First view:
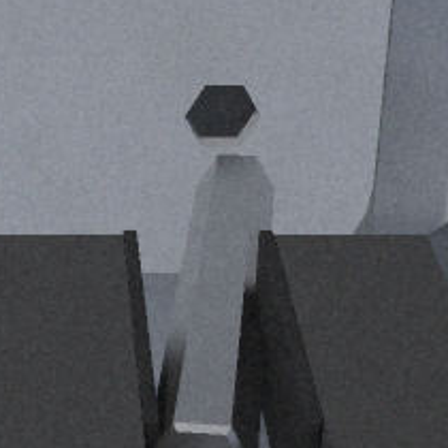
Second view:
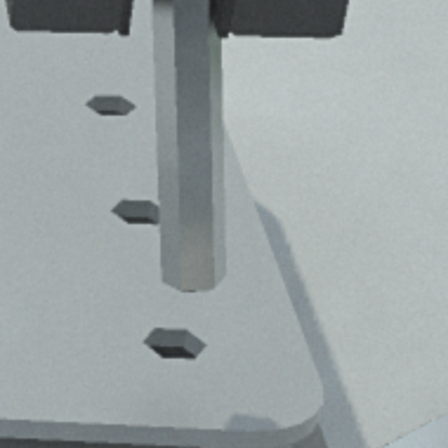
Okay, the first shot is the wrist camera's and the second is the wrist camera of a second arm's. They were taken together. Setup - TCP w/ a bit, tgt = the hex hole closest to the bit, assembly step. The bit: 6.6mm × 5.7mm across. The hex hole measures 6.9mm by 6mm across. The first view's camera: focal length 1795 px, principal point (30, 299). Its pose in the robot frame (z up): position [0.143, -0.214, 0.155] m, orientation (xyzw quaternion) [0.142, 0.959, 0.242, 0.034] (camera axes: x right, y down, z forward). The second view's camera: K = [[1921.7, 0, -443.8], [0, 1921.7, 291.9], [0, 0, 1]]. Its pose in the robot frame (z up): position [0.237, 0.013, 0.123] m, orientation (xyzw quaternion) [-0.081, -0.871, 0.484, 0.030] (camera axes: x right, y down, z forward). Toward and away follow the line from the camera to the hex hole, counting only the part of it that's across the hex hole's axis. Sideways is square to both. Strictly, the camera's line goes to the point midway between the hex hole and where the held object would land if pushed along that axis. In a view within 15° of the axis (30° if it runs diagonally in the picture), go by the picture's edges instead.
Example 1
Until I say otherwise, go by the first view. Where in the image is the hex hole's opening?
(222, 116)
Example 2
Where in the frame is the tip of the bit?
(235, 185)
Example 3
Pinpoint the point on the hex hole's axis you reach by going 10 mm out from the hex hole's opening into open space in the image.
(234, 161)
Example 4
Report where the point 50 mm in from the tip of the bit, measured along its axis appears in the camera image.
(204, 433)
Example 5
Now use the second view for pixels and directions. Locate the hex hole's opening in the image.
(174, 343)
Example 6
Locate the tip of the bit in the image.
(193, 281)
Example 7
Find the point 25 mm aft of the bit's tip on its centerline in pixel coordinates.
(187, 57)
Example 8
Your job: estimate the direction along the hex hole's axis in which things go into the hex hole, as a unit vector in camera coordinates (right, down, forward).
[0.03, 0.85, 0.53]
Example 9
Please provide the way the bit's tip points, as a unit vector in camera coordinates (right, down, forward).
[0.16, 0.90, 0.40]
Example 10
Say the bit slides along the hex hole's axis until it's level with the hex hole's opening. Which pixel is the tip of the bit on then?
(180, 356)
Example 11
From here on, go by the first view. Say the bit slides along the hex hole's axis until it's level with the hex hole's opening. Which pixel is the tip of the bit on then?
(224, 142)
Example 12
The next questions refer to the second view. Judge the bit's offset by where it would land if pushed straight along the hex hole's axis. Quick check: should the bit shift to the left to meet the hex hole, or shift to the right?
It should shift to the left.
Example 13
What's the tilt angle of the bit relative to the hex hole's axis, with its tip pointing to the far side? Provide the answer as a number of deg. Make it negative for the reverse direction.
-5
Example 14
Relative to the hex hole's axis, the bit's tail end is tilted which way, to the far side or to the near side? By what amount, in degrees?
far side, 5 deg
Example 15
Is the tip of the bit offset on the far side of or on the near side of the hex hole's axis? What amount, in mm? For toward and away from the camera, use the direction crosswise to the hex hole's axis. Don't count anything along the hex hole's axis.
near side, 2.3 mm
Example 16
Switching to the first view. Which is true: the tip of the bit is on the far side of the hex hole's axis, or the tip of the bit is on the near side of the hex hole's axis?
far side
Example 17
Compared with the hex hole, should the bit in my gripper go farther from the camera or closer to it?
It should go closer to the camera.
